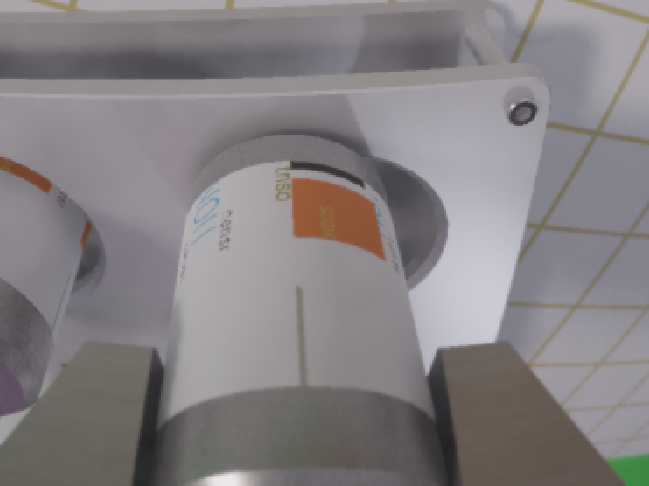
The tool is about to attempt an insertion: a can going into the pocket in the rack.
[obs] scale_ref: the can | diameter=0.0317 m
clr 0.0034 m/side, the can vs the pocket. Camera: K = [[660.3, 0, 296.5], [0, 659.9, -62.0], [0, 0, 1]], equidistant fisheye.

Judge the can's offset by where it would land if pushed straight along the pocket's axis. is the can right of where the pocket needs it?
no
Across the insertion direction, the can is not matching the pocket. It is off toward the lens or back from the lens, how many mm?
Toward the lens, 10.6 mm.
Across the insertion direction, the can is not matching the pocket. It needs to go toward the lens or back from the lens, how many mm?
Back from the lens, 10.6 mm.
